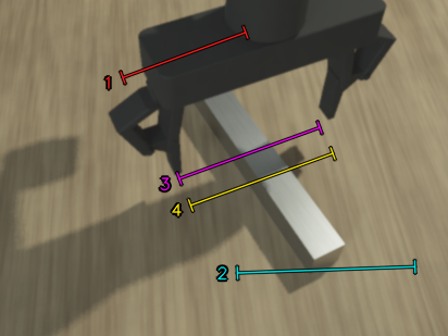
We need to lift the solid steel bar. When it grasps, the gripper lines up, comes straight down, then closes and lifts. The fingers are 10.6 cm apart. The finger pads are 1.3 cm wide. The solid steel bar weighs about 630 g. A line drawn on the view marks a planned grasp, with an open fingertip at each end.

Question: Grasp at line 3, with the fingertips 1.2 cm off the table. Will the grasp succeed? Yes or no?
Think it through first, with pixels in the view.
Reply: Open fingertips: (179, 178) and (319, 127)
Way in: clear.
The fingers overlap it by 0.8 cm from their tips.
Width at the pads: 2.1 cm
Once gripped, the pads press on it head-on.
Weight: about 630 g
Center of mass: (251, 152), 0.2 cm horizontally from the middle of where it's gripped
The pads can hold that.
Answer: Yes
